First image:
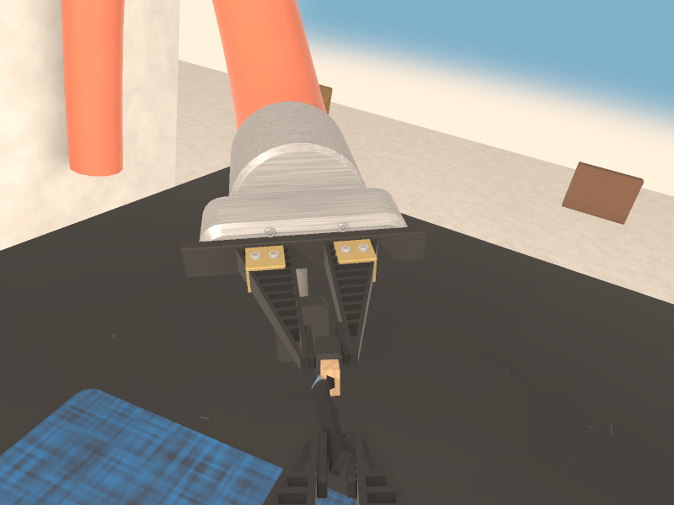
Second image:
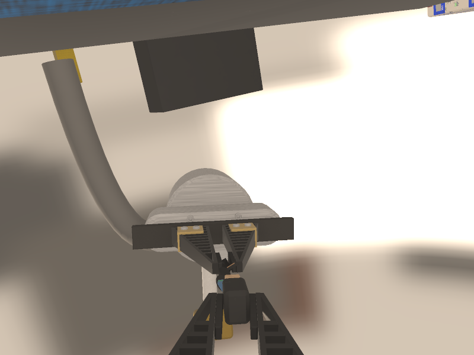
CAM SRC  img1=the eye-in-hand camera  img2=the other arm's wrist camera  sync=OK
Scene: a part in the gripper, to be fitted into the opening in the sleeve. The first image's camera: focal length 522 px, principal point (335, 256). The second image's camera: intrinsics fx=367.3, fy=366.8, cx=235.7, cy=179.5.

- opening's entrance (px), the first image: (330, 383)
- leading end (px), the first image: (317, 382)
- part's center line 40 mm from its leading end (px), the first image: (337, 451)
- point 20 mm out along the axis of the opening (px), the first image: (334, 418)
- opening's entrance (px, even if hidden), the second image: (232, 285)
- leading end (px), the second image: (222, 287)
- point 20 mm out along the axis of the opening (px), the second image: (229, 270)
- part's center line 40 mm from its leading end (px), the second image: (226, 266)
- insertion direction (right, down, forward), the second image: [0.09, 0.07, -0.99]
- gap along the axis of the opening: 0 mm
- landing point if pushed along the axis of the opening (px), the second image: (222, 287)
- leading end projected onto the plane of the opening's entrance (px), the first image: (317, 381)

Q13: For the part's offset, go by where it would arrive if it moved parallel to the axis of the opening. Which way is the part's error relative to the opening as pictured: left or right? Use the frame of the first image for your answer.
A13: Left

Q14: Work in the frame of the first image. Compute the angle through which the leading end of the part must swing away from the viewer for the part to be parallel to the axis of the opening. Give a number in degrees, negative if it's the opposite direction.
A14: -4

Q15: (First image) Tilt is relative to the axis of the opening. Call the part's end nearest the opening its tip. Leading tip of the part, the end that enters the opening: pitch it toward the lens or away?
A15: Toward the lens

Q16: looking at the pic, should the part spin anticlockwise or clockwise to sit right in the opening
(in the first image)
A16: anticlockwise

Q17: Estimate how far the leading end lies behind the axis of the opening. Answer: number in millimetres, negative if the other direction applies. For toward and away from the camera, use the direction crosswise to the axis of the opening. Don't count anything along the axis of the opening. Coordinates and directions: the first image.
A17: -1
